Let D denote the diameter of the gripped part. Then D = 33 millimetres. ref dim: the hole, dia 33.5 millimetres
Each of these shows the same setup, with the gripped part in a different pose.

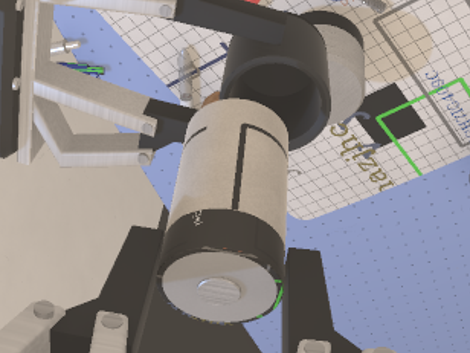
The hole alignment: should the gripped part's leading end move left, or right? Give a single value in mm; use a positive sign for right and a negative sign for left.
11.6
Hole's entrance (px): (274, 106)
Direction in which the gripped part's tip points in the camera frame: [0.08, -0.51, 0.86]

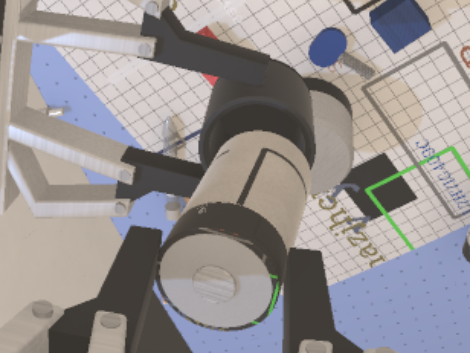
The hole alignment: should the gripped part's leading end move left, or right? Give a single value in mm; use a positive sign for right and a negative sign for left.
-2.4
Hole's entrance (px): (256, 150)
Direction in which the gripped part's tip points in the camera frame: [0.23, -0.26, 0.94]
